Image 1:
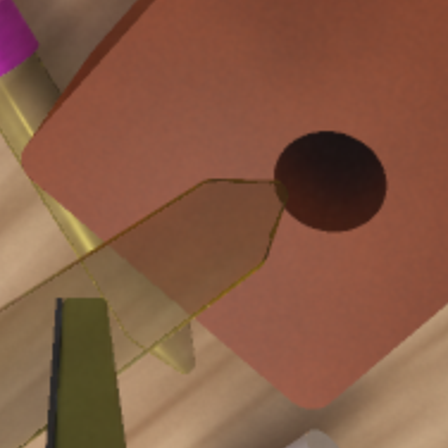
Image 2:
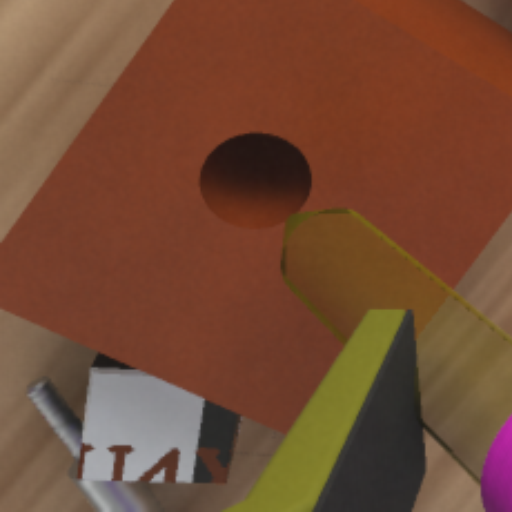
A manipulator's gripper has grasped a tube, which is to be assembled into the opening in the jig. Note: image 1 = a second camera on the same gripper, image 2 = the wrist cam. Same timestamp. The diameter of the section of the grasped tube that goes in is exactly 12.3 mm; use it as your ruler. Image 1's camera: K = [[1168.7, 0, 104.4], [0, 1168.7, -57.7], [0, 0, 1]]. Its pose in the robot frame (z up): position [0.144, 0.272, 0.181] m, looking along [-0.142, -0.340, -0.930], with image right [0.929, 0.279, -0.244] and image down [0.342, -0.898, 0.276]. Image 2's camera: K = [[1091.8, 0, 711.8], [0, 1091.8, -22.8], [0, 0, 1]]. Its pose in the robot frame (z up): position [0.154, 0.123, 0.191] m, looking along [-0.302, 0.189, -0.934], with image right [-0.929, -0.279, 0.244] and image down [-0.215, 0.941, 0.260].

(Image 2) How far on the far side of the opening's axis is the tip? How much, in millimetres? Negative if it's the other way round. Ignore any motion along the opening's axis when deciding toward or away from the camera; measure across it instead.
0.5
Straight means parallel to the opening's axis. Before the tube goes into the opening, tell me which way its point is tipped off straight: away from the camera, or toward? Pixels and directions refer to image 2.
Away
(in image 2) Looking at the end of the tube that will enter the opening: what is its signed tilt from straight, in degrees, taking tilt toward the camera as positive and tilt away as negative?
-10.7°
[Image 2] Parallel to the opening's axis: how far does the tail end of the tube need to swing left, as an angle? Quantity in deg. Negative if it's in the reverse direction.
25.1
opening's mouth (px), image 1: [329, 182]
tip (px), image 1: [278, 191]
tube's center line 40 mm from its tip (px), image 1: [63, 339]
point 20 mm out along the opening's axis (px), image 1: [318, 261]
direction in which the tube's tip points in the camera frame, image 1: [0.66, -0.23, 0.72]
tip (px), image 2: [295, 223]
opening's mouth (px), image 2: [256, 181]
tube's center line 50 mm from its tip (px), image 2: [480, 392]
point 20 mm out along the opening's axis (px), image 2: [233, 250]
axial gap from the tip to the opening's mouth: 9.3 mm
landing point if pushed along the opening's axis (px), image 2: [302, 193]
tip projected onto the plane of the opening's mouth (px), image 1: [285, 159]
